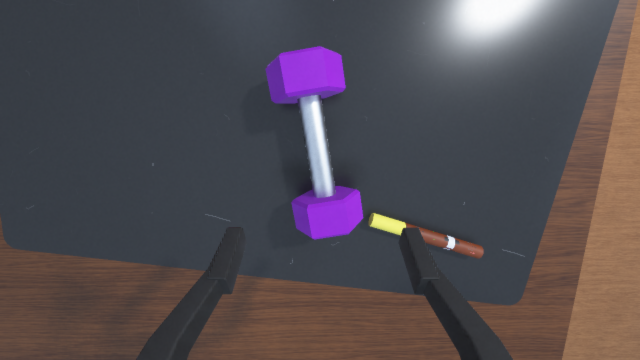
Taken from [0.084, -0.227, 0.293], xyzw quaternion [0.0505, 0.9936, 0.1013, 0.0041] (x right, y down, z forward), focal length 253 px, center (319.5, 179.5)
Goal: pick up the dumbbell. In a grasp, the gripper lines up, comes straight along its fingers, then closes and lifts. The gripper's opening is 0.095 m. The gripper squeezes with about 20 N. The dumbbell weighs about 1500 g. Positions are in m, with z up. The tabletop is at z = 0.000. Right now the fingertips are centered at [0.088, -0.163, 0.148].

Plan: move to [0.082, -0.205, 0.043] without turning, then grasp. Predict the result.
It slips out of the fingers as they lift.

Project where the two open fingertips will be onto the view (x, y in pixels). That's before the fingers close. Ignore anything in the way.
[275, 150] and [371, 150]
